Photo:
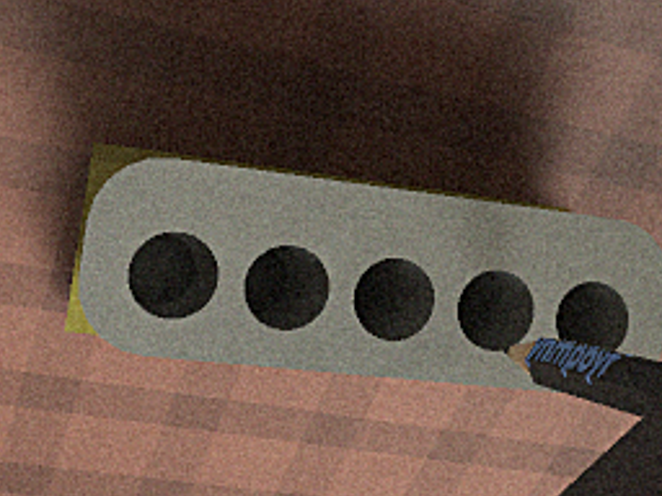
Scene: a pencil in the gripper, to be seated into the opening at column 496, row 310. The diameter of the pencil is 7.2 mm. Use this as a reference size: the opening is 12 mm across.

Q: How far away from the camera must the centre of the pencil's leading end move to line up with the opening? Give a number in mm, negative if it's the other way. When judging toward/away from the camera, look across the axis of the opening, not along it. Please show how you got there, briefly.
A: Leading end at (504,349), opening at (496,310)
Gap along the axis ≈ 1.6 mm
Pushed straight in, it lands at (501,348)
Its miss has a component of 13.7 px away from the camera
Scale that way ≈ 6.4 px/mm
Offset = 13.7 / 6.4 = 2.1 mm
Final answer: -2.1
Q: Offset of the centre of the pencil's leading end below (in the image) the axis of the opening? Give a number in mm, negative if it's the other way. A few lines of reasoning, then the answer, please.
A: Leading end at (504,349), opening at (496,310)
Gap along the axis ≈ 1.6 mm
Pushed straight in, it lands at (501,348)
Its miss has a component of 36.4 px down in the image
Scale that way ≈ 6.8 px/mm
Offset = 36.4 / 6.8 = 5.4 mm
Final answer: 5.4
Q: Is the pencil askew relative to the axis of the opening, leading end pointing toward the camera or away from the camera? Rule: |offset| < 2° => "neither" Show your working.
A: If it were straight, the pencil would be seen about 19° from end-on
It's seen about 23° from end-on
Its back end leans 23 - 19 = 4° away from the camera, so its leading end points toward the camera
Final answer: Toward
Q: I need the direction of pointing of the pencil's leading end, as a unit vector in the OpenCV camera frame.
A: [-0.40, 0.04, 0.92]
